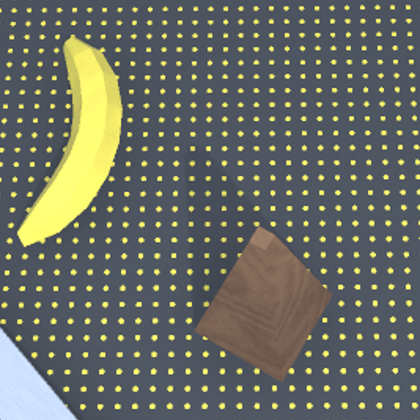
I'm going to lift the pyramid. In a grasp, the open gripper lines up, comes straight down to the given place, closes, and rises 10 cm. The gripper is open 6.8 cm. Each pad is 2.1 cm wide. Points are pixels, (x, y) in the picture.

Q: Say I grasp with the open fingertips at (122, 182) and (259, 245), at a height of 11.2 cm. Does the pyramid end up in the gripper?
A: No.
